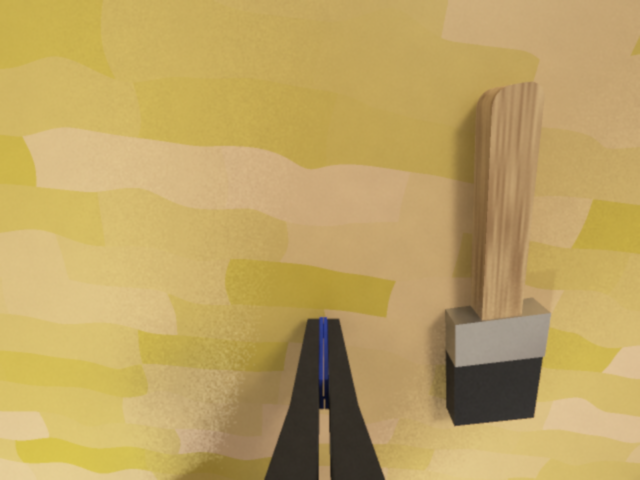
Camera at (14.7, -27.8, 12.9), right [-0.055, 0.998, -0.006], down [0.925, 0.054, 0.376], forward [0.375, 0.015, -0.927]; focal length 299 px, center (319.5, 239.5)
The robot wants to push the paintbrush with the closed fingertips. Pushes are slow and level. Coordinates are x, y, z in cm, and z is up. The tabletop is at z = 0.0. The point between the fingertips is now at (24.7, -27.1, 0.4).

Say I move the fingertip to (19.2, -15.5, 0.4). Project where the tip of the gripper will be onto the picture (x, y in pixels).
(589, 244)

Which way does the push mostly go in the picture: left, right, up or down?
right

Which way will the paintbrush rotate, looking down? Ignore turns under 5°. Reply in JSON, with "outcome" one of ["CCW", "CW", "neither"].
{"outcome": "CW"}
